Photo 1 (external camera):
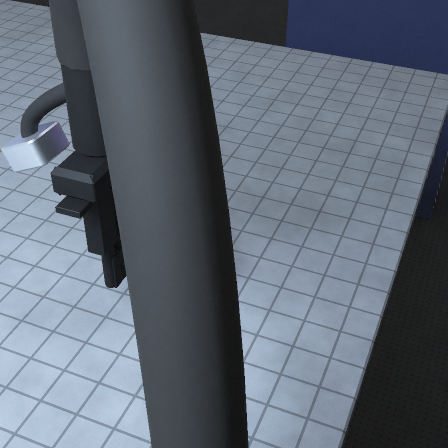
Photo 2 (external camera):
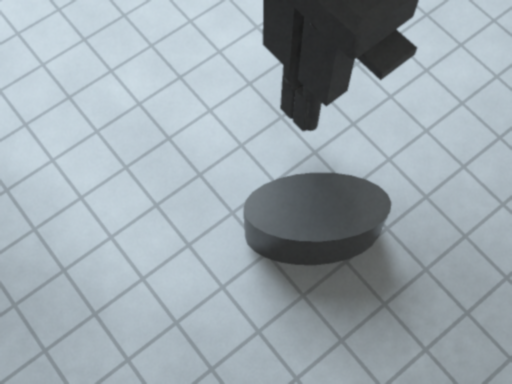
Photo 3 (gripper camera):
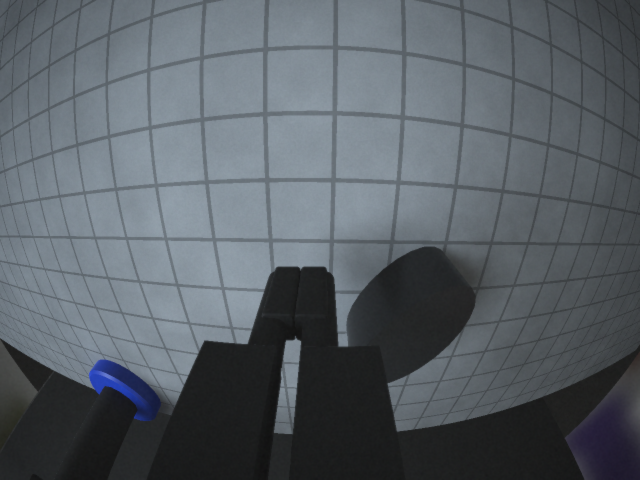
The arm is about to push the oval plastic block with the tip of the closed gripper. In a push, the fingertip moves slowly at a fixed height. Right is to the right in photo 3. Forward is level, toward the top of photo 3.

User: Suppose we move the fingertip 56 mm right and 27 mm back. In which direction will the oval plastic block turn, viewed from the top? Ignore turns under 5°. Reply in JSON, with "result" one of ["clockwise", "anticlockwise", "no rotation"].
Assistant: {"result": "clockwise"}
